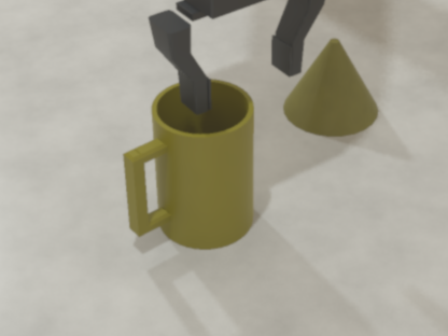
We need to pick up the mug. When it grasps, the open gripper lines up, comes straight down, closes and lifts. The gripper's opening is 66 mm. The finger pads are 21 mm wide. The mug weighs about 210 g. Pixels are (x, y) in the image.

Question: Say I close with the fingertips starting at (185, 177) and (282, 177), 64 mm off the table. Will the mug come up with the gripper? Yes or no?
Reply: No
